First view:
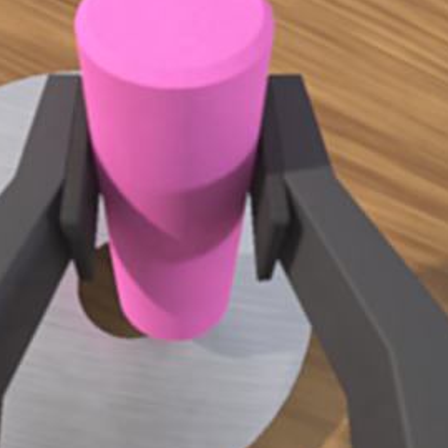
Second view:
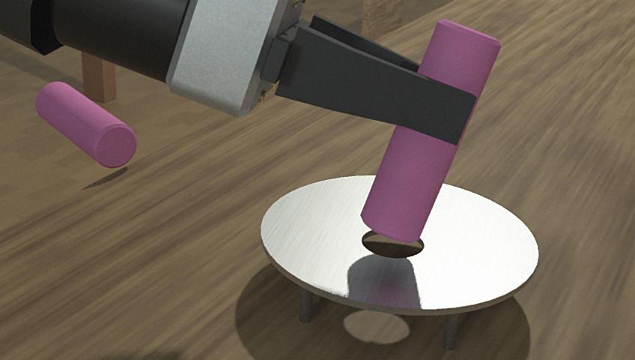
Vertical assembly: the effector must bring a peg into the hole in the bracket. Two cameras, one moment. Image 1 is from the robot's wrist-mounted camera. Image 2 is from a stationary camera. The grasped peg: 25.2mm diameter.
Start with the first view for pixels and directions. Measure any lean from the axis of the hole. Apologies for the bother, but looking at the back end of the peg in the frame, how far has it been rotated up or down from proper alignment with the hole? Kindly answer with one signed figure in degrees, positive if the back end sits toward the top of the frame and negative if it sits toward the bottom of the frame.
+16°
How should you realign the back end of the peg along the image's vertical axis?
Tilt it down
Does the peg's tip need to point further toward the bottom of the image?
No
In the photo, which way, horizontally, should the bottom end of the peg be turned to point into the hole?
Left
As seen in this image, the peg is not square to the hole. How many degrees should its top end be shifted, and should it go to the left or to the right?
9 degrees, to the right
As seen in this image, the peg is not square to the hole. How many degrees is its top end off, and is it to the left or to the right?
9 degrees, to the left
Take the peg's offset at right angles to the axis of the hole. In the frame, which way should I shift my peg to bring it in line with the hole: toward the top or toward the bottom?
top
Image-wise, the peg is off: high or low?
Low
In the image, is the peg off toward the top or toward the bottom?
Bottom
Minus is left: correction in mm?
-9 mm
